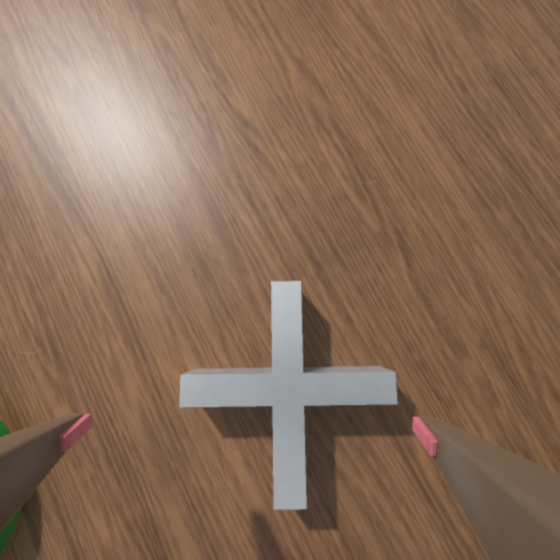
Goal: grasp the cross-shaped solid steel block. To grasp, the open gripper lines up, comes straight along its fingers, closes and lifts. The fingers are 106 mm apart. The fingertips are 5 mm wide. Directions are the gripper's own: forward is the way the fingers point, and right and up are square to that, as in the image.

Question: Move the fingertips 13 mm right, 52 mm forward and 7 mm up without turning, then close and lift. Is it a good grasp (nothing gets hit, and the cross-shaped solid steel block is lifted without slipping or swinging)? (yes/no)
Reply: no
